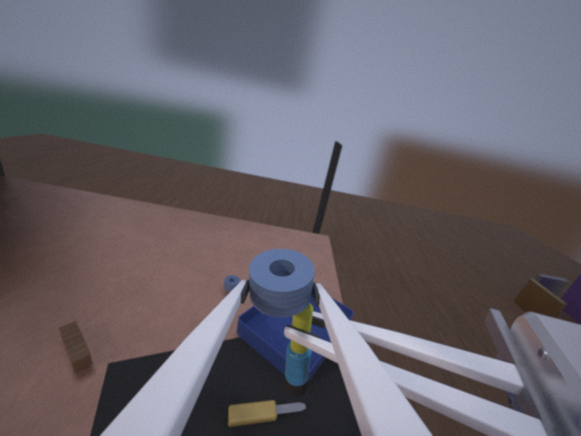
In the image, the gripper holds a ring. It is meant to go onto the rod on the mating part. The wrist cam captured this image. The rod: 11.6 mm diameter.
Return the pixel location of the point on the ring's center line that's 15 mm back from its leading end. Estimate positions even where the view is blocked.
[281, 272]
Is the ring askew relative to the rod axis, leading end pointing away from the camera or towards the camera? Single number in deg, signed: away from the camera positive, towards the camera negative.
7
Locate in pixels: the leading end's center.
[280, 292]
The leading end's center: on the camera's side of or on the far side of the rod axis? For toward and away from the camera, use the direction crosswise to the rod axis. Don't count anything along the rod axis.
Camera's side
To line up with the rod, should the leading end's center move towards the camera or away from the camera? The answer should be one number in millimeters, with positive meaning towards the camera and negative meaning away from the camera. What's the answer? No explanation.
-2.7
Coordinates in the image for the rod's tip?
[303, 305]
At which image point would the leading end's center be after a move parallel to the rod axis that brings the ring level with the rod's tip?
[280, 306]
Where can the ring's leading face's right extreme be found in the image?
[311, 295]
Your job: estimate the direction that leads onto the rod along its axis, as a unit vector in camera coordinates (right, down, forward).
[-0.07, 0.92, 0.39]
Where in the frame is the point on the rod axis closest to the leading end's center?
[304, 291]
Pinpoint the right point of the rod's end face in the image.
[310, 305]
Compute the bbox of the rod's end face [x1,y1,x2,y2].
[297, 300, 310, 309]
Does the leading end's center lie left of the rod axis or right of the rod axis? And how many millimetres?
Left, 13.6 mm
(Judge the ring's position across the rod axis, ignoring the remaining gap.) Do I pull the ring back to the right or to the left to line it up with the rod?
right
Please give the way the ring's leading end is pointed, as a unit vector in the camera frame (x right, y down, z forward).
[-0.07, 0.87, 0.50]
